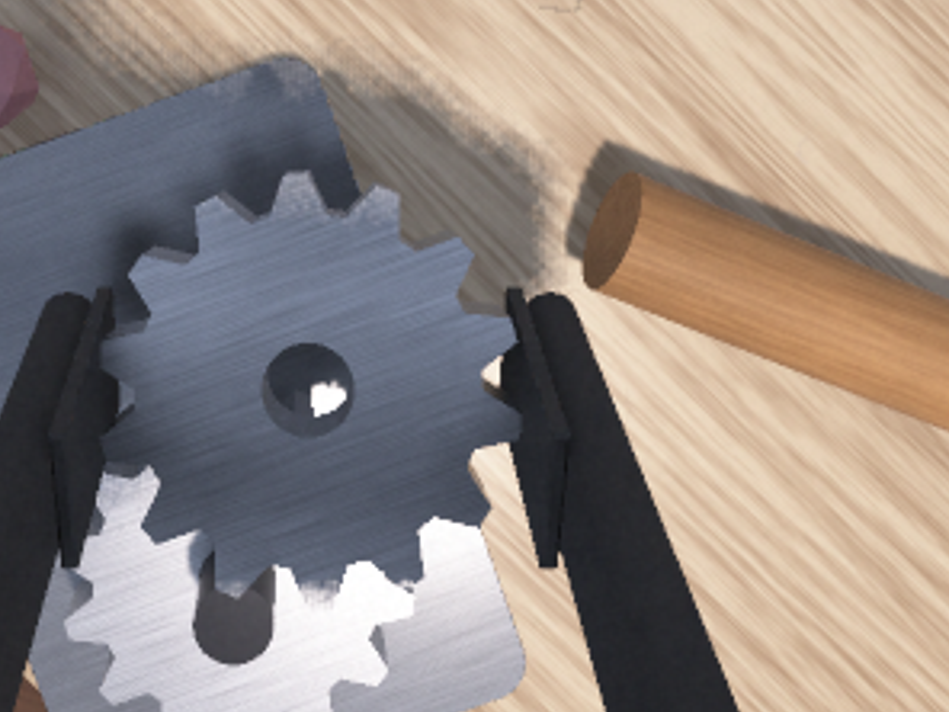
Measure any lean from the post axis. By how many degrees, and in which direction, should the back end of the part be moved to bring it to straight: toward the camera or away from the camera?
5.5°, away from the camera
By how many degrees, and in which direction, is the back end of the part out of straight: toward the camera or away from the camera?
5.5°, toward the camera
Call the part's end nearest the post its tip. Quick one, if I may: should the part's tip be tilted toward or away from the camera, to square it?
Toward
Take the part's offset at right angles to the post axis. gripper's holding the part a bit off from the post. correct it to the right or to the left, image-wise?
to the left
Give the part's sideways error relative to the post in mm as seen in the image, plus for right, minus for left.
+10.0 mm
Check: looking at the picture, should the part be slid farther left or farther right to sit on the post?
Farther left
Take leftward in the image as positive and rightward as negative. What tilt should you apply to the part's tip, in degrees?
3.0°
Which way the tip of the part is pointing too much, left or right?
It points too much to the right.
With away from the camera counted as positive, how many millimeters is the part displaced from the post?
-40.7 mm
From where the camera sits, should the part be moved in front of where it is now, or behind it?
behind
